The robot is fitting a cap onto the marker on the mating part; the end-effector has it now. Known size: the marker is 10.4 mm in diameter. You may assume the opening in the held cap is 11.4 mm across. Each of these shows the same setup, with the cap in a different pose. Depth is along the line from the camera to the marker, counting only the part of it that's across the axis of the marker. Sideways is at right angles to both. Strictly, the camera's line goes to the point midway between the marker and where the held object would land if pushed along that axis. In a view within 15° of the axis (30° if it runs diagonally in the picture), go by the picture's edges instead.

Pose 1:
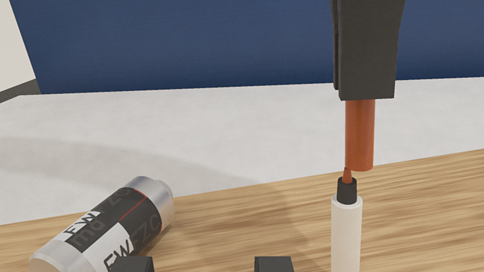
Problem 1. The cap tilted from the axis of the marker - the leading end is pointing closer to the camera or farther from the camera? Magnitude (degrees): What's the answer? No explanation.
Closer, 5.6 deg
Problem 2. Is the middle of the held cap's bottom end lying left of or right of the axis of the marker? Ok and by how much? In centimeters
Right, 0.5 cm
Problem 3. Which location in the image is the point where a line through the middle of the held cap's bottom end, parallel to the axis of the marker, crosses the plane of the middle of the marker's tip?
x=358, y=167

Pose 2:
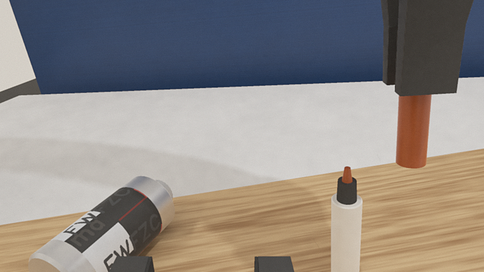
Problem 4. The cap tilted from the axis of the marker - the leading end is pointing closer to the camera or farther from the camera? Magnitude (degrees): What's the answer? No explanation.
Closer, 4.8 deg
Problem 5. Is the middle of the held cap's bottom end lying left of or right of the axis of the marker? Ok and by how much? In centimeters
Right, 2.9 cm
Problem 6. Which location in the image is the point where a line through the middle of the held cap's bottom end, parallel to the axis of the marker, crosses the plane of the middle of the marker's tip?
x=410, y=166

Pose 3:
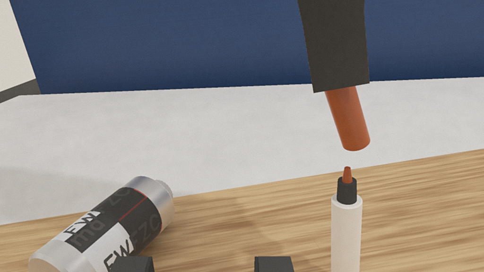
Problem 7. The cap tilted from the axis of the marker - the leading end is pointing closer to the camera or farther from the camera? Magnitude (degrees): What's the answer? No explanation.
Farther, 13.5 deg
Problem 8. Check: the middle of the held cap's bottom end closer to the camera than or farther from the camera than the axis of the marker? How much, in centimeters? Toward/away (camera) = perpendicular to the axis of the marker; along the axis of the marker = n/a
Farther, 0.2 cm
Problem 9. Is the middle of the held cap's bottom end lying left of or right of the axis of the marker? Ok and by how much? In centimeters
Right, 0.4 cm
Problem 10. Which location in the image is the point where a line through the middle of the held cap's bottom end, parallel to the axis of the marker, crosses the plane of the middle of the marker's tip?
x=355, y=166

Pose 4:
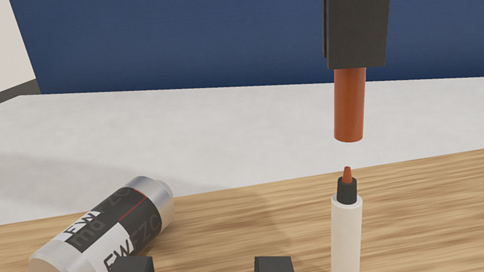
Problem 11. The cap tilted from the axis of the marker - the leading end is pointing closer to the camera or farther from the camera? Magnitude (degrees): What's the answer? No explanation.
0.0 deg
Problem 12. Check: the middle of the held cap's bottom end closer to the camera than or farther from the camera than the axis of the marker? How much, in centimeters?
0.0 cm
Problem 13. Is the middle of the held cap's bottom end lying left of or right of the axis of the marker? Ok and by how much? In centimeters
0.0 cm
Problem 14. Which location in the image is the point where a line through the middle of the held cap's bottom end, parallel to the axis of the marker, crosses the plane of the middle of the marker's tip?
x=347, y=167

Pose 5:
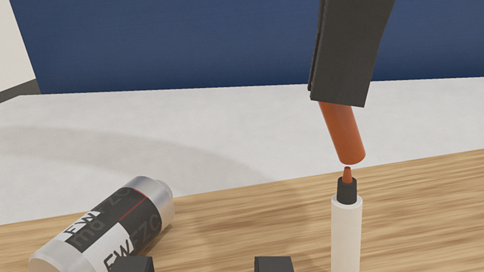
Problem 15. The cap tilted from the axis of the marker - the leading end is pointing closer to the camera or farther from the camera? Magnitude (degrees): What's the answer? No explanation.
Farther, 15.1 deg
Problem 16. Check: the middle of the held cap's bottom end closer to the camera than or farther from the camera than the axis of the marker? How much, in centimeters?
Farther, 0.6 cm
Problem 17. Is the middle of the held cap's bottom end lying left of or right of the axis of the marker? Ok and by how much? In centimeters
Right, 0.2 cm
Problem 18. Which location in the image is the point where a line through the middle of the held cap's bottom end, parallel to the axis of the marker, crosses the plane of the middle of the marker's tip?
x=352, y=162
